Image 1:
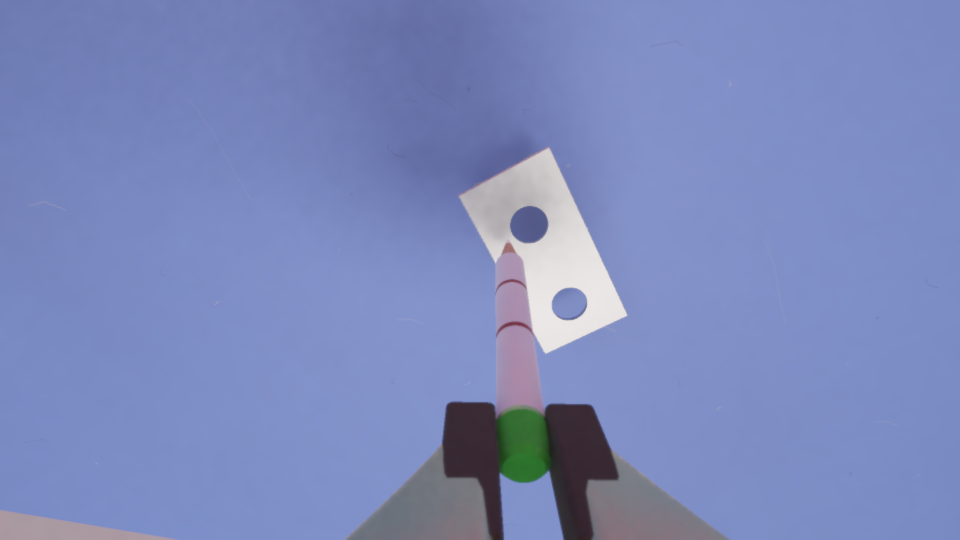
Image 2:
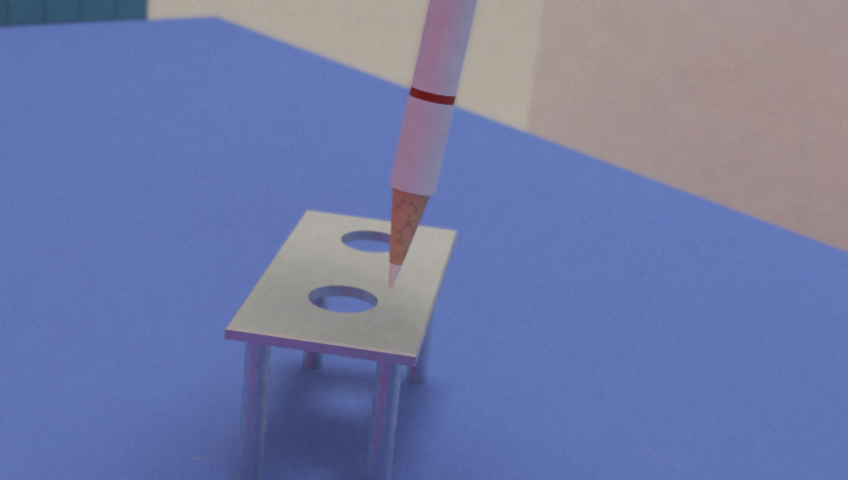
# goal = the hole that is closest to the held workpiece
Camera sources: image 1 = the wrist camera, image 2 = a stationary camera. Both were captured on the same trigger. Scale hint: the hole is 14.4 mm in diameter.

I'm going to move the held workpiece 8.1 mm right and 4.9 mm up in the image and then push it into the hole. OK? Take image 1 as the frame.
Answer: No. Tilt the held workpiece's tail end 2 degrees right and 8 degrees up in the image, pivoting on its leading end. Then make that move, and push it straight in.
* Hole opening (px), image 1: (529, 225)
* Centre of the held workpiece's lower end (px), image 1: (507, 240)
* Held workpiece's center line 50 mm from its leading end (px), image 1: (513, 312)
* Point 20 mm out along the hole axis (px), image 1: (536, 238)
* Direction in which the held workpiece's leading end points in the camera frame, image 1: [0.03, -0.45, 0.89]
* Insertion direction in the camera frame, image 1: [-0.01, -0.31, 0.95]
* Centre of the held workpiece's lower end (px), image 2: (390, 287)
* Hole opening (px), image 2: (343, 298)
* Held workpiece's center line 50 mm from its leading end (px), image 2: (443, 47)
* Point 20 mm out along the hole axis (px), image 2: (350, 206)
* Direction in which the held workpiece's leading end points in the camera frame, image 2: [-0.21, 0.95, 0.24]
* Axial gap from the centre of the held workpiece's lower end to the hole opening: 3.8 mm
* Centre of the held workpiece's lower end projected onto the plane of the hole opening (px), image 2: (388, 304)
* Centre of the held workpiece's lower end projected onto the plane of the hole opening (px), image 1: (507, 237)
